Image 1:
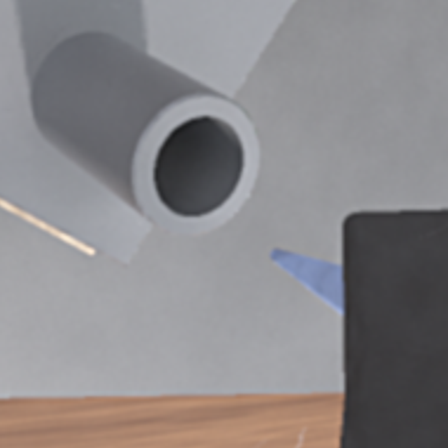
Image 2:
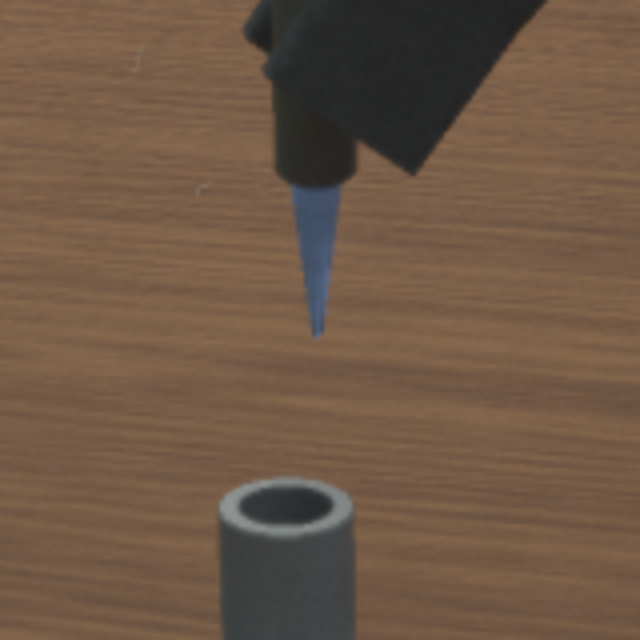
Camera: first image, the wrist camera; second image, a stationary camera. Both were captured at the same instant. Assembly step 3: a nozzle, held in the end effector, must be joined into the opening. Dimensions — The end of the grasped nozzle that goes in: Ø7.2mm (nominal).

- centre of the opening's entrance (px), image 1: [199, 167]
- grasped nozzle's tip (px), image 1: [275, 254]
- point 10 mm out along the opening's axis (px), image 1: [240, 194]
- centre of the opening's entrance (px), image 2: [286, 505]
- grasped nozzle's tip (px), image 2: [317, 335]
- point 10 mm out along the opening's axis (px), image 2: [284, 439]
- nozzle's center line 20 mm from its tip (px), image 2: [316, 201]
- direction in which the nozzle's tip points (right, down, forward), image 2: [0.00, 0.79, 0.62]
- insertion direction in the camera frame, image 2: [0.01, 0.85, 0.52]
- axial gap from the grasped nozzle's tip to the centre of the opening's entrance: 25.1 mm
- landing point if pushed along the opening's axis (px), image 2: [319, 503]
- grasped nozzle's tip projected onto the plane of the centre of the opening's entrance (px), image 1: [168, 180]

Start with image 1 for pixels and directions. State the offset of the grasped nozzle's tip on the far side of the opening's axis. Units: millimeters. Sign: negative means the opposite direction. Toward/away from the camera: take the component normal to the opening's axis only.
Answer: -3.1

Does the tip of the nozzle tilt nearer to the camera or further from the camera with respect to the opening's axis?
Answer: further

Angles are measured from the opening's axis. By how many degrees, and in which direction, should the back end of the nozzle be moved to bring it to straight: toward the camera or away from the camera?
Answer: 5°, away from the camera

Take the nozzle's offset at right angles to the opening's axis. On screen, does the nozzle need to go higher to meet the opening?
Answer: Yes

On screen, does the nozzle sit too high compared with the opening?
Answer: No

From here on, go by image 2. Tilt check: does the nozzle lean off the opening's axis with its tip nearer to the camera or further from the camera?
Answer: further

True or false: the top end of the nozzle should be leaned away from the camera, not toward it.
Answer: True
